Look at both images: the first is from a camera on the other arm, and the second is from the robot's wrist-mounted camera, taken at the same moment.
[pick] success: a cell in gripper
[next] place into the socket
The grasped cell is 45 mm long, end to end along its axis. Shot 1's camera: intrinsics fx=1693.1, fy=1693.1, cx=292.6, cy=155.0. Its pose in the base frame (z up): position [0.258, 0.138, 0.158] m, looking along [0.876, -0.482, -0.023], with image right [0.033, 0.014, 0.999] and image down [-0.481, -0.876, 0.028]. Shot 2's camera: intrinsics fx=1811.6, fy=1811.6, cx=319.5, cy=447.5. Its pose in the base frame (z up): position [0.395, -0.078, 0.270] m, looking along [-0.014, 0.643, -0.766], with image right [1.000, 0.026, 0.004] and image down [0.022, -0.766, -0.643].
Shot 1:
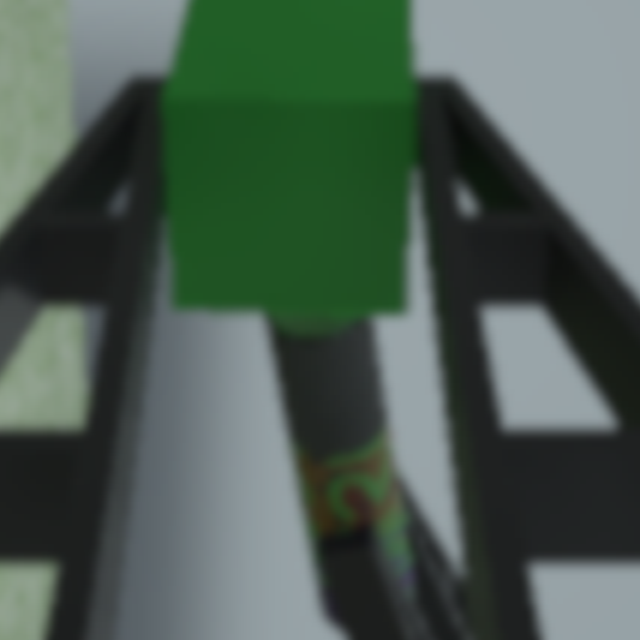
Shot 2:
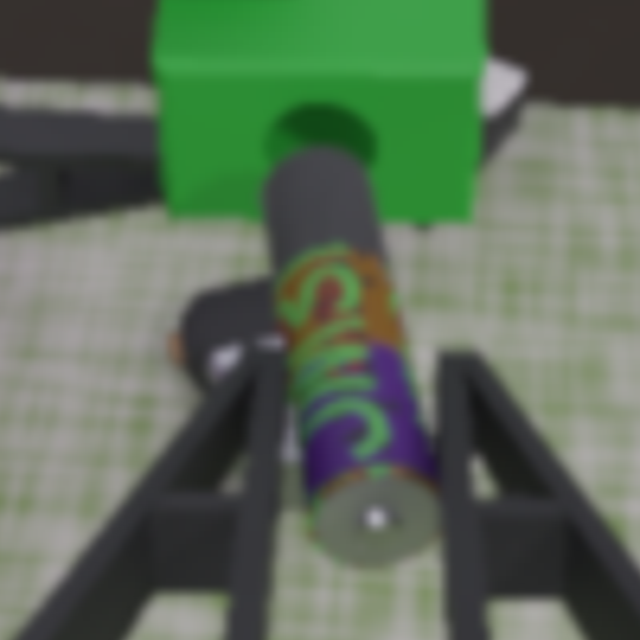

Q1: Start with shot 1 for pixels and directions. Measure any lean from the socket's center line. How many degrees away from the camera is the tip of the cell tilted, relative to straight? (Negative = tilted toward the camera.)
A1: -7°
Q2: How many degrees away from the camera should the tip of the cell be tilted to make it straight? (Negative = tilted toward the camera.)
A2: 7°
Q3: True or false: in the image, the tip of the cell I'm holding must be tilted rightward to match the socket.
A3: True
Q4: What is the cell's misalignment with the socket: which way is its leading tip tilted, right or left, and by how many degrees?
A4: Left, 8 degrees
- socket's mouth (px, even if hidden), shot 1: [302, 225]
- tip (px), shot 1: [316, 302]
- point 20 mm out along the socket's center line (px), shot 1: [301, 399]
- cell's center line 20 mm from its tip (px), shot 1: [341, 448]
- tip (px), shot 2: [315, 193]
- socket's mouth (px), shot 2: [320, 147]
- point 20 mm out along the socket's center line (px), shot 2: [315, 293]
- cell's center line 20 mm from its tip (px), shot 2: [340, 326]
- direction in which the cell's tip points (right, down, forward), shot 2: [-0.11, -0.66, 0.74]
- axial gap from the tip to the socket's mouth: 8 mm
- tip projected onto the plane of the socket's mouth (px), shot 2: [318, 136]
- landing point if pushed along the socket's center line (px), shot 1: [317, 227]
